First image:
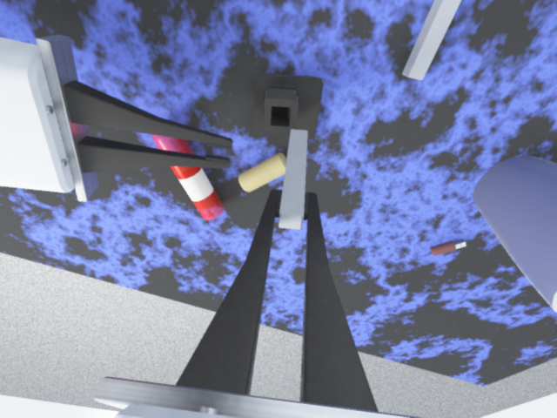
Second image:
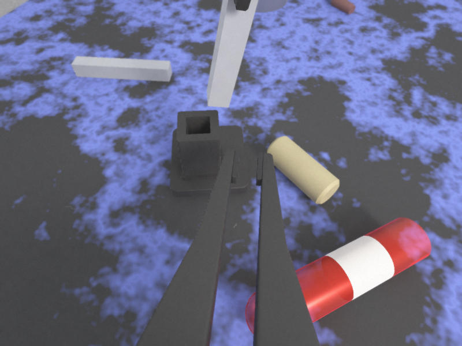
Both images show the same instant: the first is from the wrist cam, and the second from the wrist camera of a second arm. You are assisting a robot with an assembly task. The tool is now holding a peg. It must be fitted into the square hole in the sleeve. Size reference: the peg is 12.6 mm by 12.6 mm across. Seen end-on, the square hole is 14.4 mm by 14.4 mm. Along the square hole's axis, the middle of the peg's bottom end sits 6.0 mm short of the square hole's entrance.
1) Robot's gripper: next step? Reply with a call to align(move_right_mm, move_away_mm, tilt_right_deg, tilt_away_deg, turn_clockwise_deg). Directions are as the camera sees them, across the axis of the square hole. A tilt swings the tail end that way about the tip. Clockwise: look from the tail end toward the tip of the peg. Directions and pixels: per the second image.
align(-12.6, -14.4, -10, 6, 2)

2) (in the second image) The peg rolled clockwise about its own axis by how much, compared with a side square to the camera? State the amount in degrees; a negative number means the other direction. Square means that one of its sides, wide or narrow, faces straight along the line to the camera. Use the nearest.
-13
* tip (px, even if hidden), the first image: [298, 136]
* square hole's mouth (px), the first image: [280, 116]
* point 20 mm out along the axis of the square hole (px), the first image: [280, 125]
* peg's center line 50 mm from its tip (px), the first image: [294, 178]
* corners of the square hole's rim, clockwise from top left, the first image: [271, 106], [290, 107], [289, 126], [270, 125]
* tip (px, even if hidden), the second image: [217, 100]
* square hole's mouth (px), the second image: [198, 125]
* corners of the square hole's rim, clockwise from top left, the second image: [186, 117], [209, 116], [210, 133], [185, 134]
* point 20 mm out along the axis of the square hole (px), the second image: [195, 98]
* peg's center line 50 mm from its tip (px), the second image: [234, 25]
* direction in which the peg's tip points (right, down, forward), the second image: [-0.20, 0.51, 0.84]
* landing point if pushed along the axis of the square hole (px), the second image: [217, 107]
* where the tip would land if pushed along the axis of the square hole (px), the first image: [298, 133]
